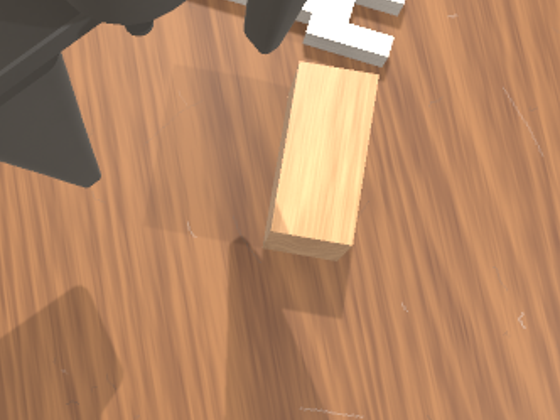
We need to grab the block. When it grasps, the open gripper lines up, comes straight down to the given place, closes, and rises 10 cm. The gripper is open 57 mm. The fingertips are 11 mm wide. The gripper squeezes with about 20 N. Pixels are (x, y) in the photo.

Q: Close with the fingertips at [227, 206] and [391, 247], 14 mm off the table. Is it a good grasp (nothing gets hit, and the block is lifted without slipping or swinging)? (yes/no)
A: yes
